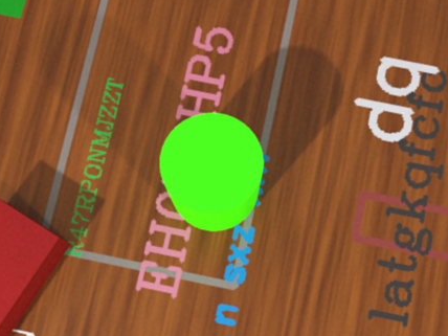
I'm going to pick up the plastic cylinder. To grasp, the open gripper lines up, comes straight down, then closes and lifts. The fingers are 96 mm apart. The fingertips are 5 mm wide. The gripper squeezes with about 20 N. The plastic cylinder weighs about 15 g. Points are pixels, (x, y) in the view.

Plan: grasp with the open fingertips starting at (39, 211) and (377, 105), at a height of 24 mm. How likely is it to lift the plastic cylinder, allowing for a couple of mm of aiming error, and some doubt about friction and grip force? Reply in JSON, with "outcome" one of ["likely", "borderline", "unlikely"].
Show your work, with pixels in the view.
Way in: clear.
The fingers overlap it by 5 mm from their tips.
Width at the pads: 26 mm
Once gripped, the pads press on it head-on.
Weight: about 15 g
Center of mass: (213, 176), 3 mm horizontally from the middle of where it's gripped
The pads can hold that.
Answer: {"outcome": "likely"}
